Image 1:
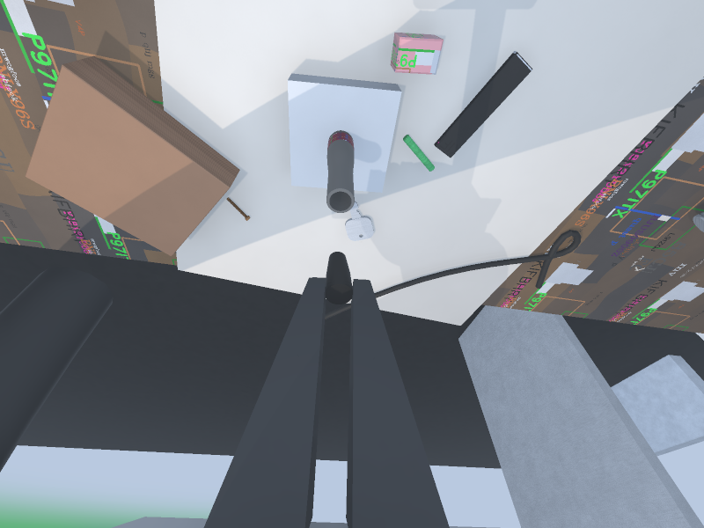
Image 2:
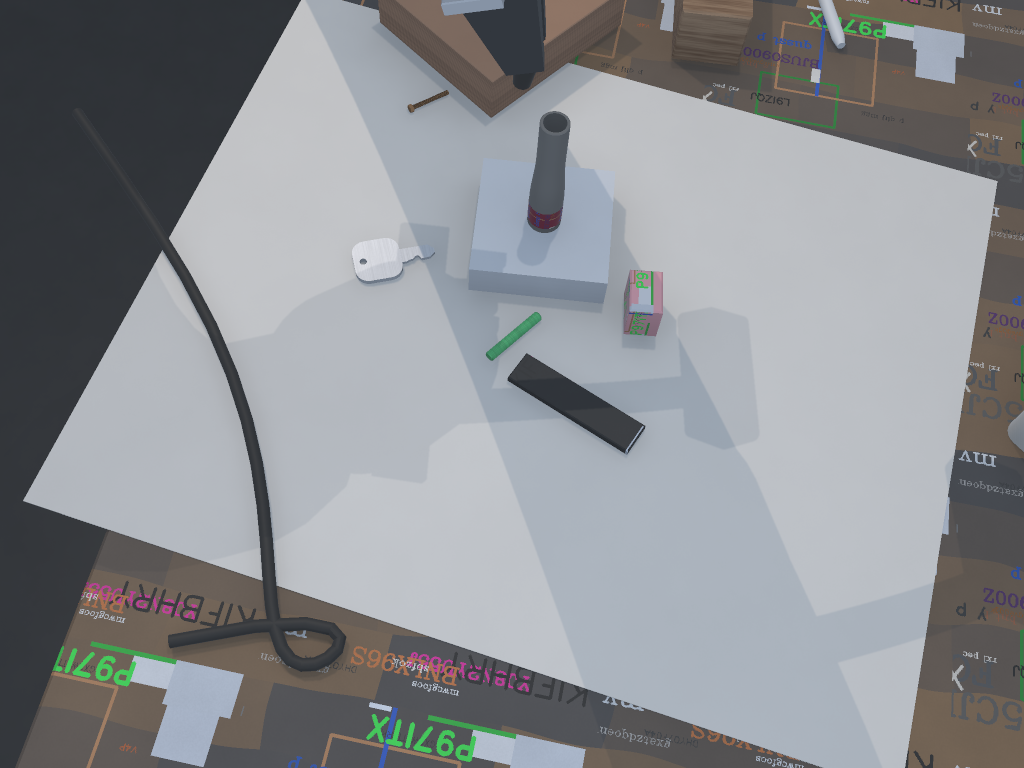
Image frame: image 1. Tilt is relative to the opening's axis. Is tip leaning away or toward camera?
away
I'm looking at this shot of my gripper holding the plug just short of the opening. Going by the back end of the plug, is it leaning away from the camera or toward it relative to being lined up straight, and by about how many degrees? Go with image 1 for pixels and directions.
Toward the camera, 5.3°
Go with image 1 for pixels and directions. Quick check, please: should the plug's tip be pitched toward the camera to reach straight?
Yes
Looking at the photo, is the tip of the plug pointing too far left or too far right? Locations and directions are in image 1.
It's pointing too far left.
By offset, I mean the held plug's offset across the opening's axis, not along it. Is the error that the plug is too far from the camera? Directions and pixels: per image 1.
Yes
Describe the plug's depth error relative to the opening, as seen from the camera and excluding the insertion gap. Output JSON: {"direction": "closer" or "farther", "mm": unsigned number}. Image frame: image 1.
{"direction": "farther", "mm": 17.5}
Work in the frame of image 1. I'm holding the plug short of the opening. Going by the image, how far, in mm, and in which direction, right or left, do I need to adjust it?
1.3 mm, right
